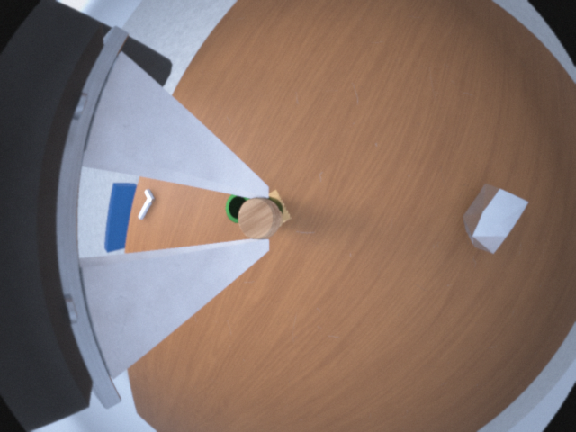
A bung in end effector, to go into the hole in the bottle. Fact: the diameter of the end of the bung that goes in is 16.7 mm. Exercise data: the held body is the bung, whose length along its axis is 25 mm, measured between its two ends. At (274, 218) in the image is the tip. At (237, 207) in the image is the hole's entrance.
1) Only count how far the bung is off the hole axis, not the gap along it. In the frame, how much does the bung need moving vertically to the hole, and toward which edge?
5.5 mm, toward the top edge
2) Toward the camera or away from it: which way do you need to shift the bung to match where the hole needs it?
Away
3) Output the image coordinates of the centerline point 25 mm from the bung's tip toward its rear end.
(255, 218)
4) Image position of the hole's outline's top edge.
(239, 195)
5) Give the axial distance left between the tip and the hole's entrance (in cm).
0.18 cm
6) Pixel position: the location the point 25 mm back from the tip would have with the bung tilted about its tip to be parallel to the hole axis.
(256, 218)
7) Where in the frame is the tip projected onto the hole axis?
(236, 207)
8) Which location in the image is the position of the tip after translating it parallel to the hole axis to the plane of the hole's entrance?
(275, 218)
